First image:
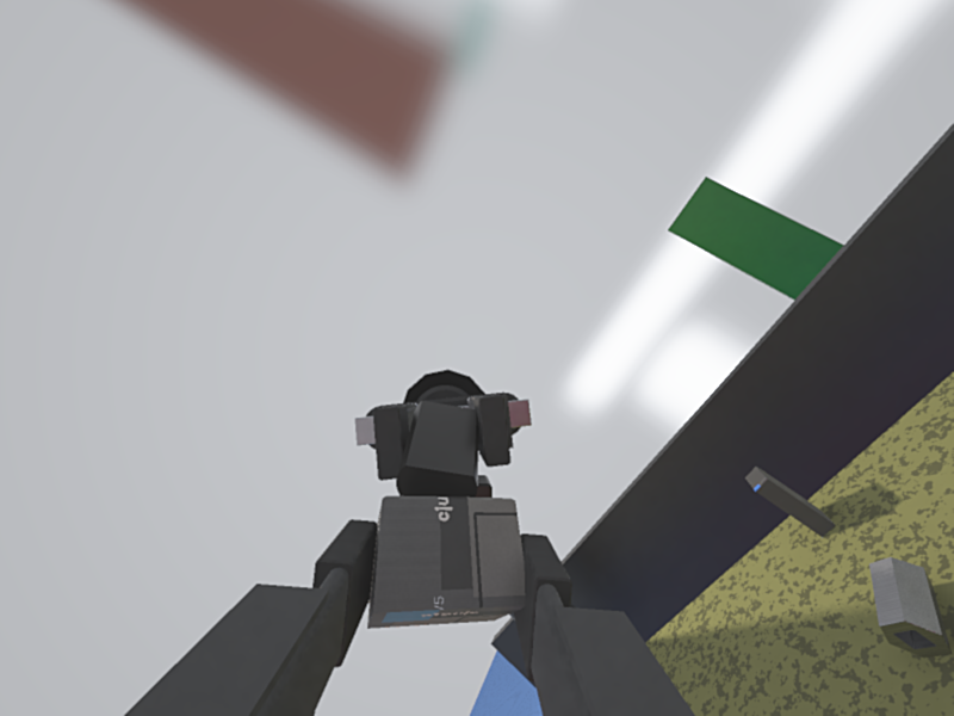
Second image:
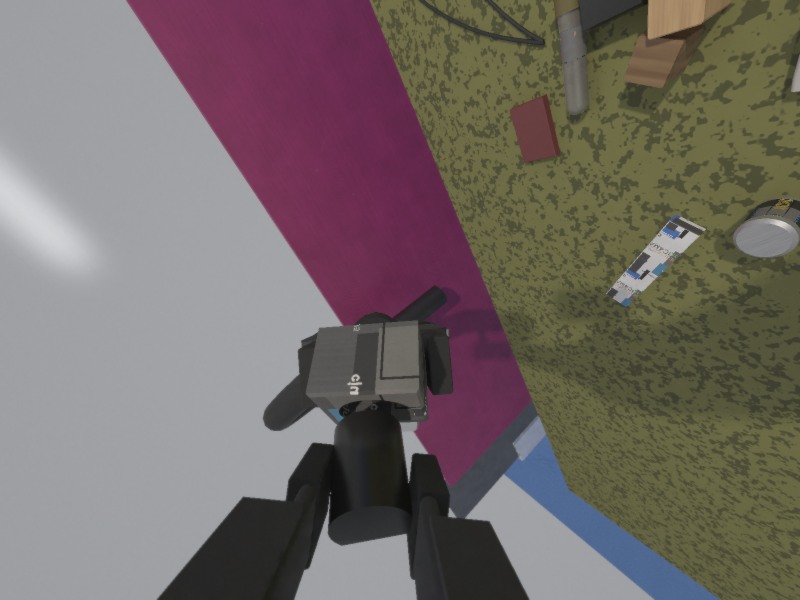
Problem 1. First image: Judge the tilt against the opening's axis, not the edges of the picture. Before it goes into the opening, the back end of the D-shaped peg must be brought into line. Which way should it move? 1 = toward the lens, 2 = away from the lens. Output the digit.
1
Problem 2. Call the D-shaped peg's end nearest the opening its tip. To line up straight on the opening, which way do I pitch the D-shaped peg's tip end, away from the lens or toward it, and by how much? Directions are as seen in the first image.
Away from the lens, 21°
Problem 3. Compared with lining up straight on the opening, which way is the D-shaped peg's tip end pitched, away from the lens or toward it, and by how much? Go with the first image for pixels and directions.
Toward the lens, 21°
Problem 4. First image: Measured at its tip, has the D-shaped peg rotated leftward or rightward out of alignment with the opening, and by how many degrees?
Leftward, 7°
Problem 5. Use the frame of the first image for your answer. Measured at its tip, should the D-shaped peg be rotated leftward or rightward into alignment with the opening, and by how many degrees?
Rightward, 7°
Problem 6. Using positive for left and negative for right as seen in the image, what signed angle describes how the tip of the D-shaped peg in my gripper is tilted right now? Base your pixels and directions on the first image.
7°
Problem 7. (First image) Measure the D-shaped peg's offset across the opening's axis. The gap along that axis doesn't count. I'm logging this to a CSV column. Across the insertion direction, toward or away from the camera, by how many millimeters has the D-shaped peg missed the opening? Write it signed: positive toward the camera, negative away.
5.5
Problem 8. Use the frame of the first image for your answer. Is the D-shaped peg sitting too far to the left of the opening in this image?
Yes
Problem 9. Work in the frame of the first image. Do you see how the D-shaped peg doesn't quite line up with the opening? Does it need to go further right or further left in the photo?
It needs to go further right.
